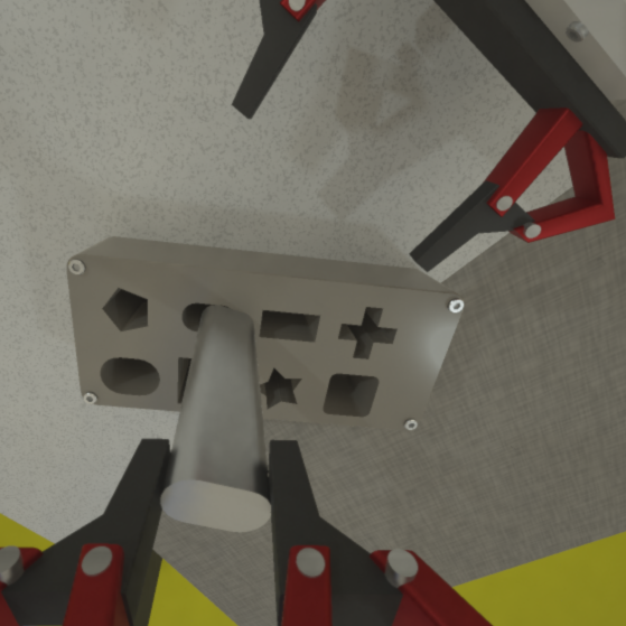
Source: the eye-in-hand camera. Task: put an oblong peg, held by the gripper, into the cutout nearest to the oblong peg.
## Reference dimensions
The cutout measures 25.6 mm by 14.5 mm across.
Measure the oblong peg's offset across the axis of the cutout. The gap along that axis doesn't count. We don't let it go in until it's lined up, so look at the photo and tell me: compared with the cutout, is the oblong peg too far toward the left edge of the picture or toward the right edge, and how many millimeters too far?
Toward the right edge, 9 mm

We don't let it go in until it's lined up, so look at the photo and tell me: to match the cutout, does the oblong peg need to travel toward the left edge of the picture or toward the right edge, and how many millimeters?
Toward the left edge, 9 mm

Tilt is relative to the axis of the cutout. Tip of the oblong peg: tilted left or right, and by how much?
Left by 2°

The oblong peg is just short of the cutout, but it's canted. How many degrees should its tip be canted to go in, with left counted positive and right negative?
-2°

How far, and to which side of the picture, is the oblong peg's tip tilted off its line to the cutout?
2° to the left

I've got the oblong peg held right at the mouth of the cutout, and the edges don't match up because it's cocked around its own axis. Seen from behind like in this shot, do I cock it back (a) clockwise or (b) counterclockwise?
b

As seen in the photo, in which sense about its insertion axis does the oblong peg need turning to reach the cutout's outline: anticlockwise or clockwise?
anticlockwise

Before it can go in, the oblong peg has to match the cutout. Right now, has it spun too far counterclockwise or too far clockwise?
clockwise

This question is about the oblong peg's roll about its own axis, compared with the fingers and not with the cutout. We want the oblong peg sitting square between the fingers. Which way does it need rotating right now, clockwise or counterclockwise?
It needs rotating counterclockwise, by 19°.

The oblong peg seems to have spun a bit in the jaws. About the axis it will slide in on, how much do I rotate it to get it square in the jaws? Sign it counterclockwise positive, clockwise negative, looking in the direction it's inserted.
19°
